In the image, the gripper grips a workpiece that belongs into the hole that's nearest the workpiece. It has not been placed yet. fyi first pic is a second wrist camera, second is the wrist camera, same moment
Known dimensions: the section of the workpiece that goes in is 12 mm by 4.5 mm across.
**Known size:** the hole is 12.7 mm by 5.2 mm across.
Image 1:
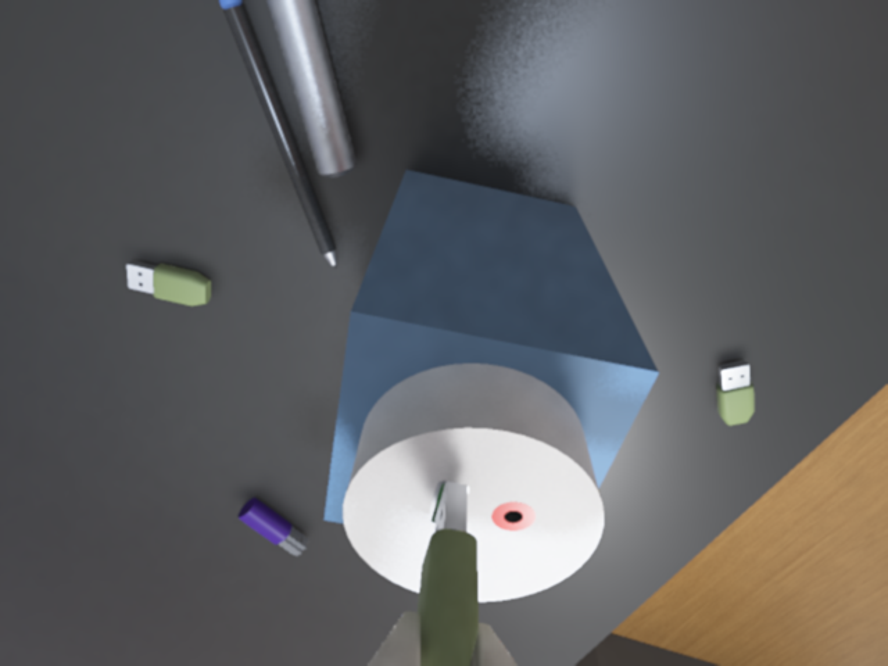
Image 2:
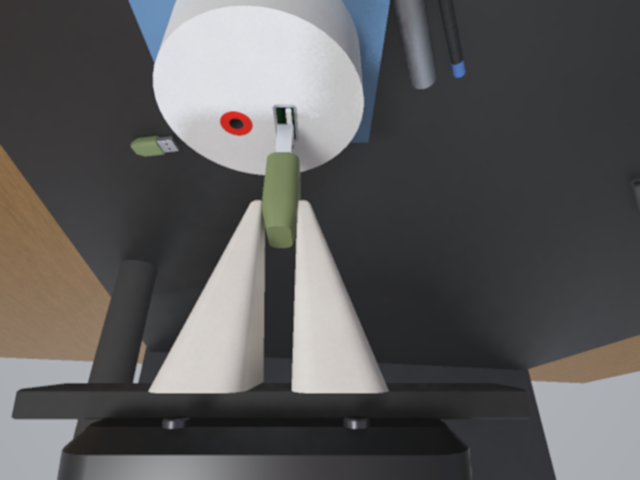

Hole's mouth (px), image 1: (447, 505)
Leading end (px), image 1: (451, 501)
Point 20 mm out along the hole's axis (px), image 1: (443, 592)
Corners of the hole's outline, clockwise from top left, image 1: (441, 483), (465, 487), (453, 526), (430, 522)
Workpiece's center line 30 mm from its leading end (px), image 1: (444, 652)
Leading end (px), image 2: (286, 139)
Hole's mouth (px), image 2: (286, 123)
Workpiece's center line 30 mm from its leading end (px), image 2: (280, 223)
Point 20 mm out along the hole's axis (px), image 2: (282, 177)
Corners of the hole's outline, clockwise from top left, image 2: (275, 106), (293, 106), (296, 139), (279, 139)
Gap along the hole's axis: 2.2 mm
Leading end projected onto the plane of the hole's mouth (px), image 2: (287, 133)
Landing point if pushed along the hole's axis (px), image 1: (451, 492)
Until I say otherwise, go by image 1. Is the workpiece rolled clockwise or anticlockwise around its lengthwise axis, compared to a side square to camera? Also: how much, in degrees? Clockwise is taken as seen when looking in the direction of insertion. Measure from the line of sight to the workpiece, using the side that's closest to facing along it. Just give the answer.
Clockwise, 10 degrees
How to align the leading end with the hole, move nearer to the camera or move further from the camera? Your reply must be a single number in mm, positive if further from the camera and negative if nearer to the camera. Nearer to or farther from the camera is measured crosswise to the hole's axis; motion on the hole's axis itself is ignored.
3.9
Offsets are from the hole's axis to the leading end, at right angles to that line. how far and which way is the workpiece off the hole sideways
0.7 mm right
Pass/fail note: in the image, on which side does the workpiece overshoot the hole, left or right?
Right
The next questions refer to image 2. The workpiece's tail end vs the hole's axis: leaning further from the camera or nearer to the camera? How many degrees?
Nearer, 1 degree
